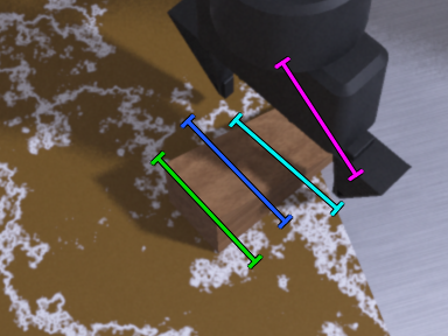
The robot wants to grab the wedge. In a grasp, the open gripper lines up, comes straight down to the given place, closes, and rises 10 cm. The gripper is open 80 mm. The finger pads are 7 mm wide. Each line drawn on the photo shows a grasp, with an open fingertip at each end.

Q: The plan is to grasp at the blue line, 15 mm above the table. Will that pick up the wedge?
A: Yes.
